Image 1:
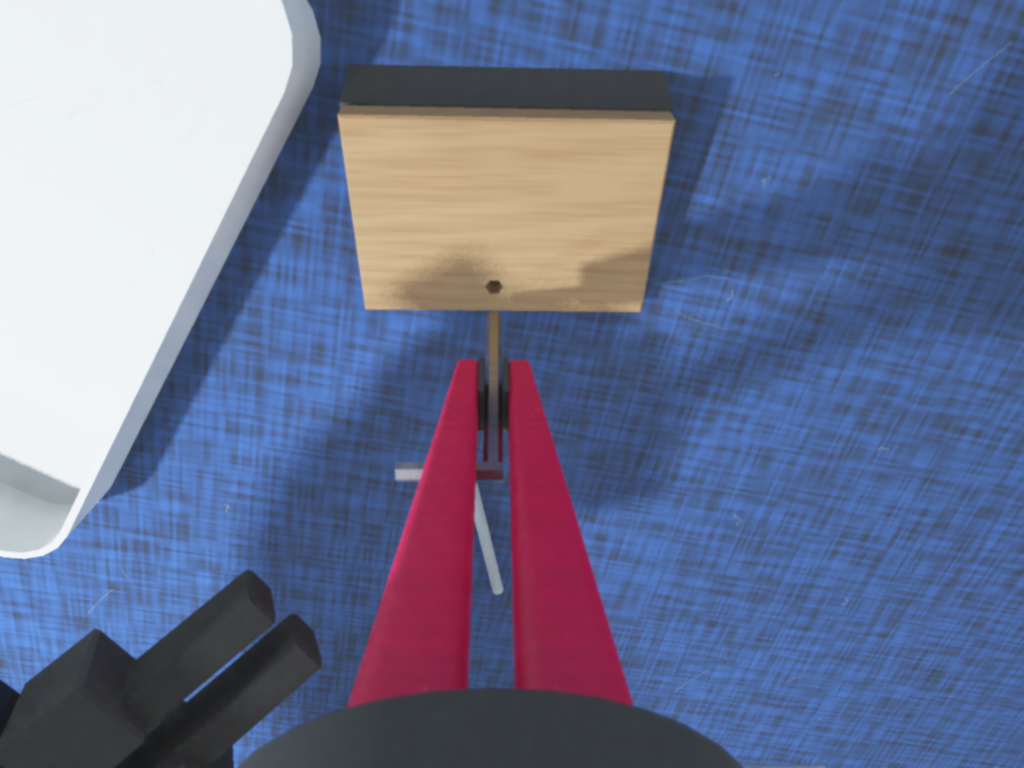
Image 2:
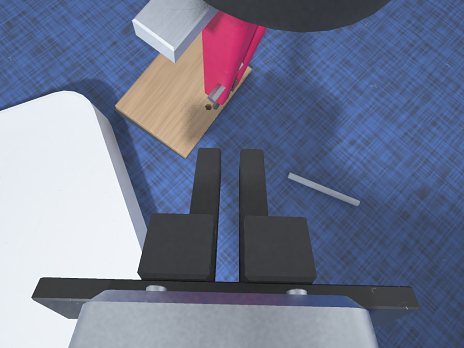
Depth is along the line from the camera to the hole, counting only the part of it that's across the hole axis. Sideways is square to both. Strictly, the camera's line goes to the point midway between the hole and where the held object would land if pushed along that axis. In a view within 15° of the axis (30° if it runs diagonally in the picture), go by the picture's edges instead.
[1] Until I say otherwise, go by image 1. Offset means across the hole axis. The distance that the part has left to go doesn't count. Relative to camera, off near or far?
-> Far
